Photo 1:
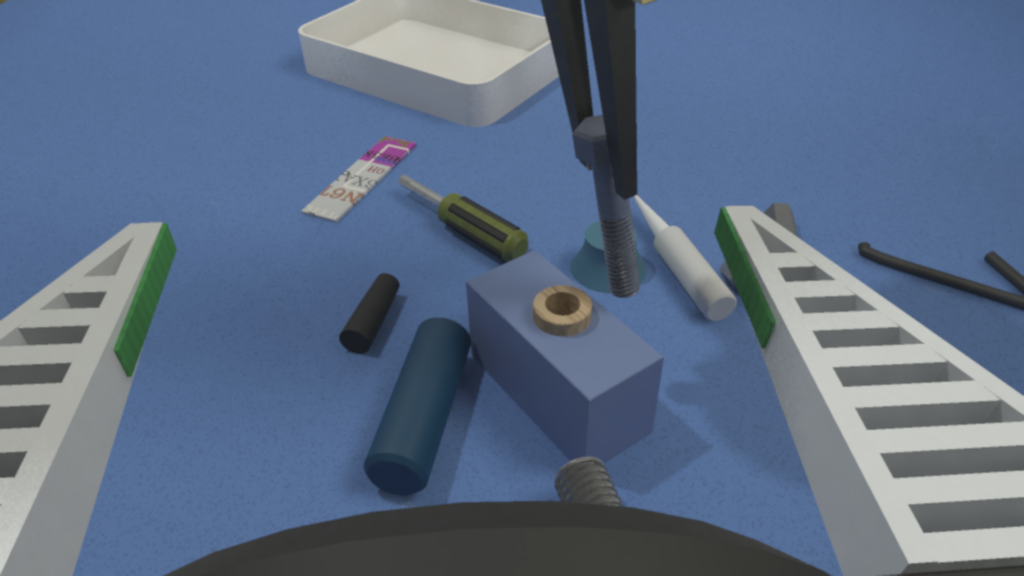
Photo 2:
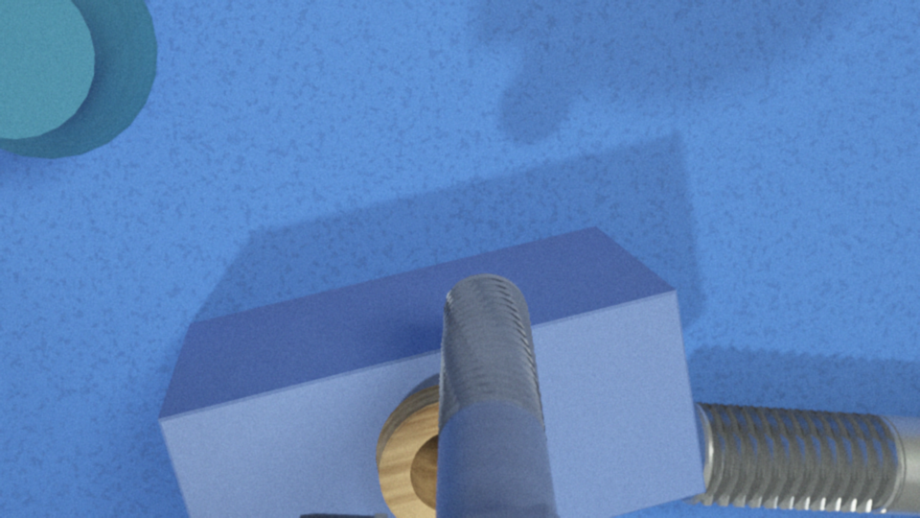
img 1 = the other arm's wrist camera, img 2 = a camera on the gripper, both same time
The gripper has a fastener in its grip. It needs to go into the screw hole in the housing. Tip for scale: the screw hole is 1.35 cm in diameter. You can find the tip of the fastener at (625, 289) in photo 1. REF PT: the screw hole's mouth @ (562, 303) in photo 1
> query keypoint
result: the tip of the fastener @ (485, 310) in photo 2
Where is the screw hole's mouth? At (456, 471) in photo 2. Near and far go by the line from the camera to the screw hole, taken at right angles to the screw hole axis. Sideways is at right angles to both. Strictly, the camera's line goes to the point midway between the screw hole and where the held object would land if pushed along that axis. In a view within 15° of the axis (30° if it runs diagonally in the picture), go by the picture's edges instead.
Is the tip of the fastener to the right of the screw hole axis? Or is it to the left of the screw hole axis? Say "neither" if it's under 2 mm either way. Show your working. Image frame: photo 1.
Tip at (625, 289), screw hole at (562, 303)
Gap along the axis ≈ 1.2 mm
Pushed straight in, it lands at (624, 291)
Its miss has a component of 61.3 px to the right
Scale that way ≈ 2.62 px/mm
Offset = 61.3 / 2.62 = 23.4 mm
Answer: right
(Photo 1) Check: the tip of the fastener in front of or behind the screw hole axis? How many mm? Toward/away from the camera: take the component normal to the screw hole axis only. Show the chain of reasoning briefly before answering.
Photo 1: tip at (625, 289), screw hole at (562, 303)
Photo 2: tip at (485, 310), screw hole at (456, 471)
Let g be the gap along the axis, d the offset away from photo 1's camera, and s the offset to the right in photo 1
s ≈ 23.4 mm
In photo 1 it looks 6.3 mm out along the axis: 0.74 g + 0.67 d - 0.04 s = 6.3
In photo 2 it looks -19.5 mm out along the axis: 0.47 g - 0.64 d - 0.6 s = -19.5
Solving: g = 1.2 mm, d = 9.4 mm
Answer: 9.4 mm behind
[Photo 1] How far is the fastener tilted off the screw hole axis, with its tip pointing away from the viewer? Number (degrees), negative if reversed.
-4
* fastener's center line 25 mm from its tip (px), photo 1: (617, 235)
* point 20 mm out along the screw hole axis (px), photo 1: (563, 262)
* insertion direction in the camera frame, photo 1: [0.01, 0.77, 0.64]
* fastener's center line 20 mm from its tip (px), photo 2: (489, 380)
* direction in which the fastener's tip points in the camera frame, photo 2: [0.00, -0.37, 0.93]
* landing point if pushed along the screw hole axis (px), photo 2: (484, 307)
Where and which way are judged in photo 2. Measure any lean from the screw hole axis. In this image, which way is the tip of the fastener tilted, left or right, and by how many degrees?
Right, 11 degrees
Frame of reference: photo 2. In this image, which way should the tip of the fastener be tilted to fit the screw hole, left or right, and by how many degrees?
Left, 11 degrees
